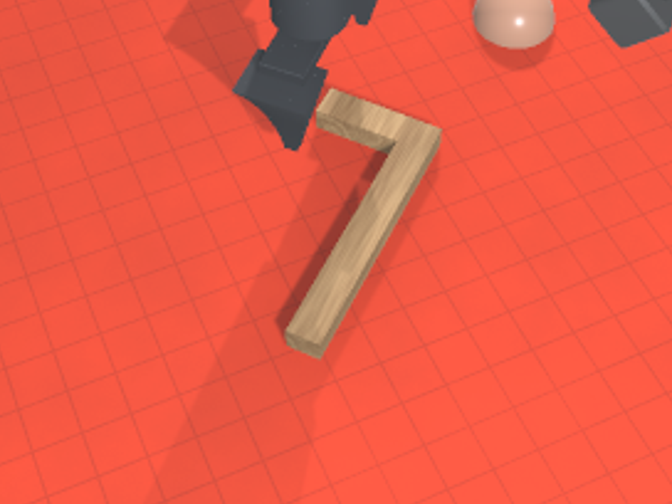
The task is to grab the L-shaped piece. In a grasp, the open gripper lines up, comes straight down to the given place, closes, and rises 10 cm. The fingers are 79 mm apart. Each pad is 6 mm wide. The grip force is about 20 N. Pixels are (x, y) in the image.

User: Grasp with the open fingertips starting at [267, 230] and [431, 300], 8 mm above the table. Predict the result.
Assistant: It's held firmly, and lifts cleanly.
